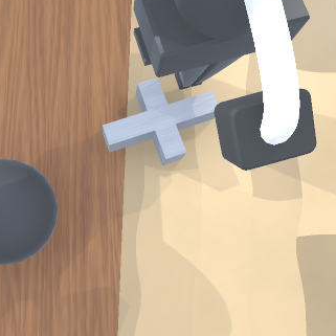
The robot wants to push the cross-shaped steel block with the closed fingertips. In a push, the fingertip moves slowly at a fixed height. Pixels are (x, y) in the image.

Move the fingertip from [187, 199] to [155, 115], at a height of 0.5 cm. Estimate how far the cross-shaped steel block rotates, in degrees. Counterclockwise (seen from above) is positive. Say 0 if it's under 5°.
0
